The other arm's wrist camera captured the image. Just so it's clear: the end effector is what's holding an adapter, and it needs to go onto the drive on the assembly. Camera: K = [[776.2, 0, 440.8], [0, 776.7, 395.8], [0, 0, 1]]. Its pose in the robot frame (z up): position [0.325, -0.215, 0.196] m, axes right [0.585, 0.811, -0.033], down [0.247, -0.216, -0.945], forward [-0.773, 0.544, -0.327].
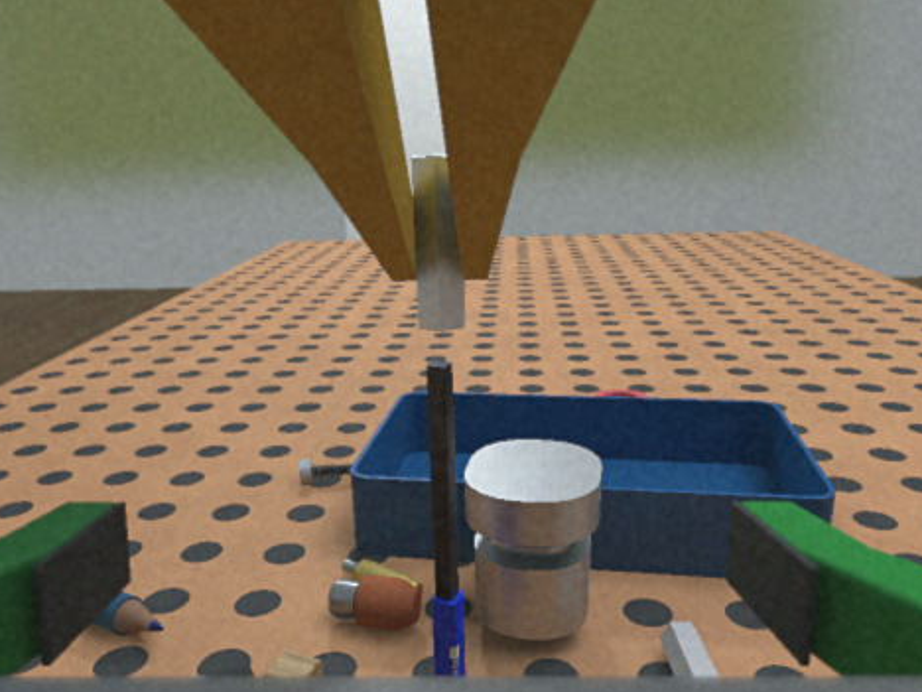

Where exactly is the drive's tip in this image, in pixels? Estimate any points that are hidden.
(439, 363)
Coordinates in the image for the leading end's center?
(442, 325)
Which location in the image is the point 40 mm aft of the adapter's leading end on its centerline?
(437, 187)
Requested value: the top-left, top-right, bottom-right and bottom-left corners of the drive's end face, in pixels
(425, 365), (433, 360), (452, 361), (444, 367)
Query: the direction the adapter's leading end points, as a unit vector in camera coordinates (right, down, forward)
[0.03, 0.94, 0.33]
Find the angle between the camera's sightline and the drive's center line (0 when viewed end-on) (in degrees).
73°
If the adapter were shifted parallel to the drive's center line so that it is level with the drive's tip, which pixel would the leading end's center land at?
(443, 365)
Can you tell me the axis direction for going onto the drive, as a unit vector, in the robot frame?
[0.00, 0.00, -1.00]
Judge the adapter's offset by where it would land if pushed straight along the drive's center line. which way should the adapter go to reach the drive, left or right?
left
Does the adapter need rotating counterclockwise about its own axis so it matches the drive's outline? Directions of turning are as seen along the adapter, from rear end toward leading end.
No
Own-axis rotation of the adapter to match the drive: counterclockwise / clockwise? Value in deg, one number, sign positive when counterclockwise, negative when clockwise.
-19
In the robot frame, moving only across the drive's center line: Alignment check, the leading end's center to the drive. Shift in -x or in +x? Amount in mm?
-x, 2 mm
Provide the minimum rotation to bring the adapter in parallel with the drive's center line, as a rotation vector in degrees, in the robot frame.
[0, 0, 0]
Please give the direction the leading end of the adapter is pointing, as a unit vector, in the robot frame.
[0.00, 0.00, -1.00]
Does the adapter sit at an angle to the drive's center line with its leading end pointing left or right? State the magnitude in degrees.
0°
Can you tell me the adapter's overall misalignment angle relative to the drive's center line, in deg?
0°
